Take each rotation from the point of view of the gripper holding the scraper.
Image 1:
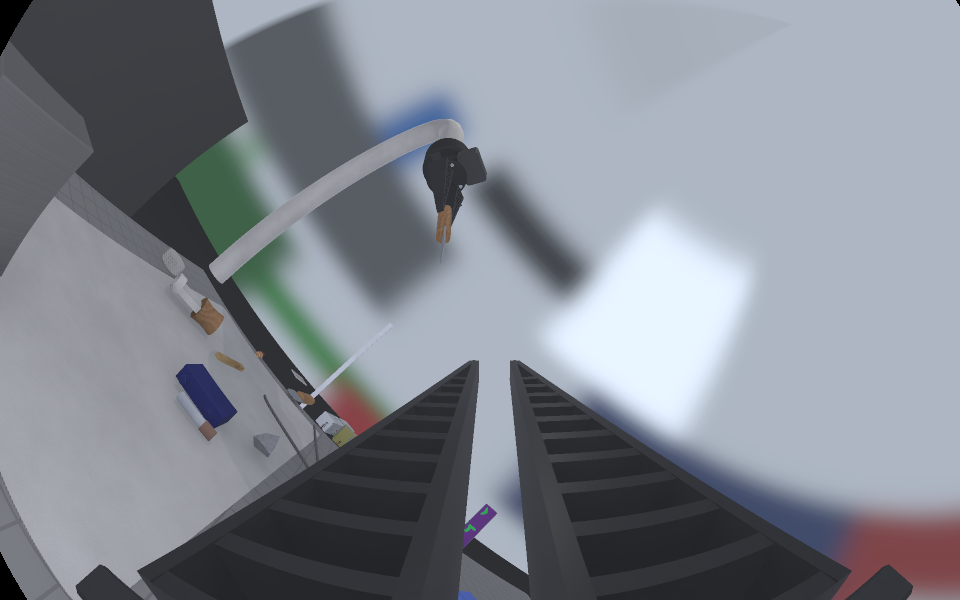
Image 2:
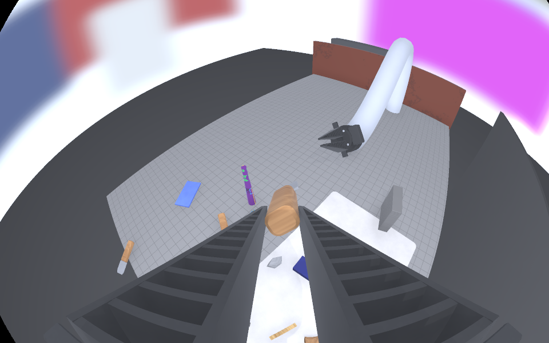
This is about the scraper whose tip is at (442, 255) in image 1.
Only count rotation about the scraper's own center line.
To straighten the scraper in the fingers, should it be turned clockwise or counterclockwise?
Clockwise
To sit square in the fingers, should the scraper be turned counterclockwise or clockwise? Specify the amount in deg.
31 degrees clockwise
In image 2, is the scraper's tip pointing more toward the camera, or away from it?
Away
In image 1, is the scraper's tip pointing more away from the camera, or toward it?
Toward
